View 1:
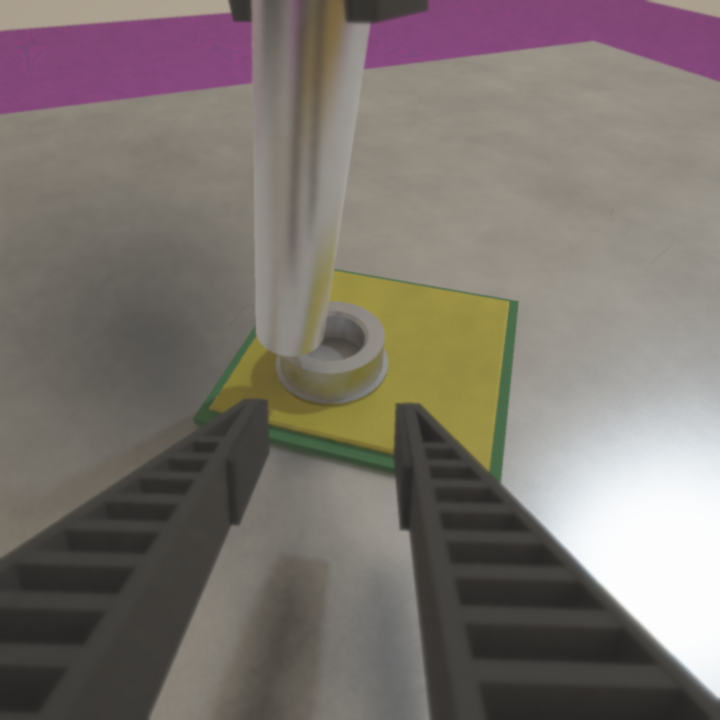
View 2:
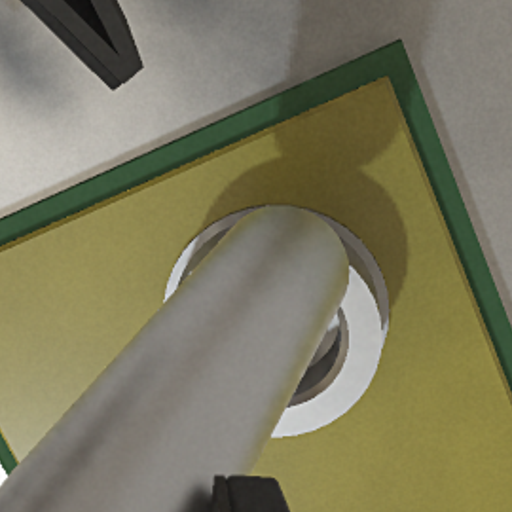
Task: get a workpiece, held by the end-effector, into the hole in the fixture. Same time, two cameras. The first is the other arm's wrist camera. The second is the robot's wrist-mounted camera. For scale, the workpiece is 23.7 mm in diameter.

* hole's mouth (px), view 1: (331, 334)
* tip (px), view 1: (290, 329)
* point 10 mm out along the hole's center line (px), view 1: (330, 314)
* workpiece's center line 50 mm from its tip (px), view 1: (298, 207)
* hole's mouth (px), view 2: (272, 340)
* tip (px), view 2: (282, 270)
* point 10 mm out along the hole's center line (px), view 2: (270, 359)
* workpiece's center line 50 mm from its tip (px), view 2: (209, 374)
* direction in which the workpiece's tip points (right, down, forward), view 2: [0.33, -0.40, 0.86]
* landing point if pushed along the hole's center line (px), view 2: (284, 248)
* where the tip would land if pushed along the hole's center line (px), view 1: (293, 357)

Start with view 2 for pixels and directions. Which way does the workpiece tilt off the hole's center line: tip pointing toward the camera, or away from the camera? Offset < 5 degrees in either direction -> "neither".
neither

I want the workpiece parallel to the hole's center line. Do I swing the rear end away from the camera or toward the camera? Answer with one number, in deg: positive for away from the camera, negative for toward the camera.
-1

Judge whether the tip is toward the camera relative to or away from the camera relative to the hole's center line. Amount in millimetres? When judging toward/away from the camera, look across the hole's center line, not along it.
toward, 18.5 mm
